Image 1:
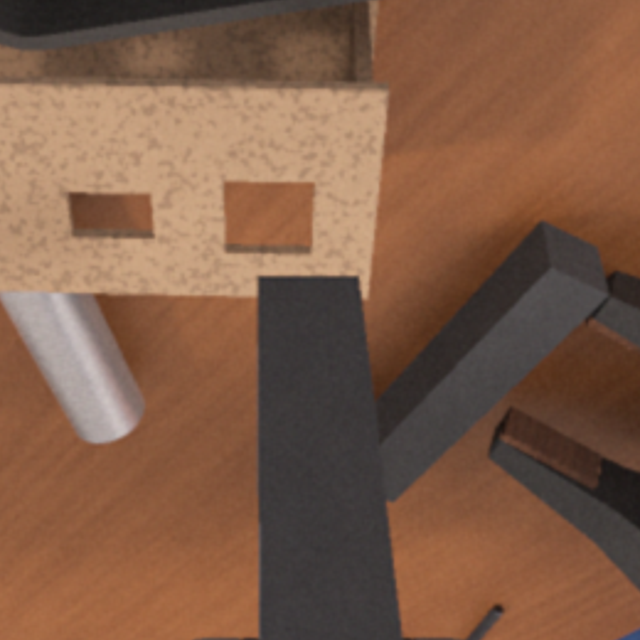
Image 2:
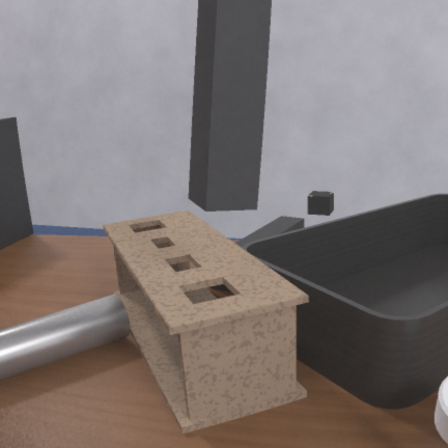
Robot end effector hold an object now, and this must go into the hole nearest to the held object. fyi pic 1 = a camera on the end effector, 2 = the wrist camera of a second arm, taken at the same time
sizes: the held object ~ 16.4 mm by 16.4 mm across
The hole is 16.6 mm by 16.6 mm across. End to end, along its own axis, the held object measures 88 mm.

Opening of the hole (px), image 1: [268, 219]
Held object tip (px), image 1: [306, 316]
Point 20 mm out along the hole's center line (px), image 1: [265, 291]
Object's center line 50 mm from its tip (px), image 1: [319, 537]
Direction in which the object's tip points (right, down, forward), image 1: [0.00, -0.69, 0.72]
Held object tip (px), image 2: [221, 204]
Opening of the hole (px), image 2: [208, 289]
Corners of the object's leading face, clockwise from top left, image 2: [188, 198], [235, 197], [257, 209], [205, 211]
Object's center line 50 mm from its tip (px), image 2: [231, 39]
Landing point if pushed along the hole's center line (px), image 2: [227, 294]
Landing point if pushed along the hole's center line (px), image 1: [306, 201]
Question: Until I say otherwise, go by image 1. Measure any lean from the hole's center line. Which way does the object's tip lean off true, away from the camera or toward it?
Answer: Away
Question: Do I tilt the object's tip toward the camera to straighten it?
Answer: Yes.
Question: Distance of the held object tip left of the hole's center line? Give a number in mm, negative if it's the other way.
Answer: -7.0
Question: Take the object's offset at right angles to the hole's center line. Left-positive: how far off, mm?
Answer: -7.0 mm
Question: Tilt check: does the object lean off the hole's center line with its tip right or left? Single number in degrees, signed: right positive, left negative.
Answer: -2
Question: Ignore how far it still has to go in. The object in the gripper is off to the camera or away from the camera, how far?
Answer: To the camera, 4.1 mm.
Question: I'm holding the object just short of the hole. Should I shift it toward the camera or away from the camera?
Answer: I should shift it away from the camera.
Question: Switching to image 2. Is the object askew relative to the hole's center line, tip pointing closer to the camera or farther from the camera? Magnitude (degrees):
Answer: Closer, 1°
